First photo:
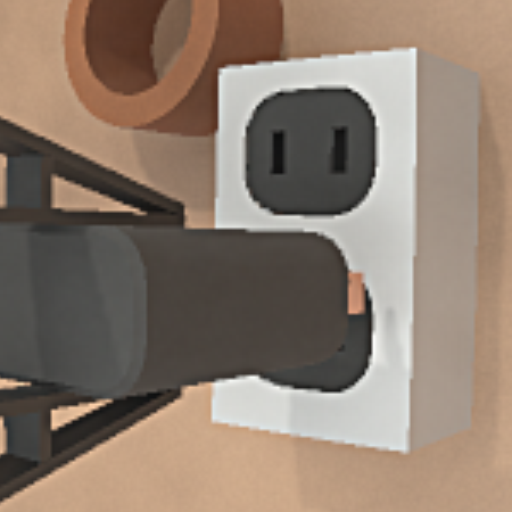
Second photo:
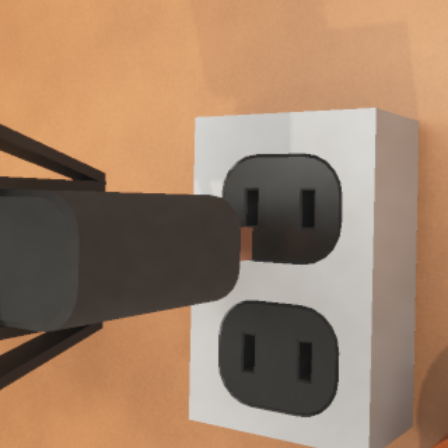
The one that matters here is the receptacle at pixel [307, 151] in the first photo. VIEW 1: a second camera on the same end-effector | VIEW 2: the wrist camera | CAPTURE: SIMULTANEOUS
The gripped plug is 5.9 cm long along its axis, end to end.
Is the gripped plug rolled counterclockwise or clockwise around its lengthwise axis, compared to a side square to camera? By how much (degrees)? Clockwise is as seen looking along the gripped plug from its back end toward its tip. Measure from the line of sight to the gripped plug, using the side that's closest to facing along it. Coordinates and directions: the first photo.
6 degrees clockwise
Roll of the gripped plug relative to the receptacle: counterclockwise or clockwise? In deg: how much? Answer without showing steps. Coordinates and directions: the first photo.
0 degrees
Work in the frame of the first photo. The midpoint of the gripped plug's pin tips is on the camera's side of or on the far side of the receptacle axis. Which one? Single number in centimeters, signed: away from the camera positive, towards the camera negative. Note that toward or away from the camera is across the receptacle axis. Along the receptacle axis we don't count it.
-1.0
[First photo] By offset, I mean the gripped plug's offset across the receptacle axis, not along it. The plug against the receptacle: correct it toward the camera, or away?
away
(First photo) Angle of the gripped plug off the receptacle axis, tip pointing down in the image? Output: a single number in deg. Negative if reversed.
0
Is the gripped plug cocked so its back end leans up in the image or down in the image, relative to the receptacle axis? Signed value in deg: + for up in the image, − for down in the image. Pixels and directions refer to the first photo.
0
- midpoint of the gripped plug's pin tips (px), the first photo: x=326, y=290
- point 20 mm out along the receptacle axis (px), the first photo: x=235, y=140
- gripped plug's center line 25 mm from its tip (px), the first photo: x=228, y=296
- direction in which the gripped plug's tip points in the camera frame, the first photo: [0.56, 0.01, 0.83]
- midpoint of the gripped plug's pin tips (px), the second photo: x=222, y=241
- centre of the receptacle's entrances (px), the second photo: x=275, y=357
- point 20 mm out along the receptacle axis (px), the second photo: x=222, y=375
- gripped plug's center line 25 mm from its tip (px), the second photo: x=144, y=246
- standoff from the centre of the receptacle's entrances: 0.7 cm
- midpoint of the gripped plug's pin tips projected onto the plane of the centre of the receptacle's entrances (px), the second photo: x=240, y=240
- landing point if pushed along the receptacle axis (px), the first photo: x=349, y=288
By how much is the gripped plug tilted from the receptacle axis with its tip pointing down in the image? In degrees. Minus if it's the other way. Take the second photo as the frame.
0
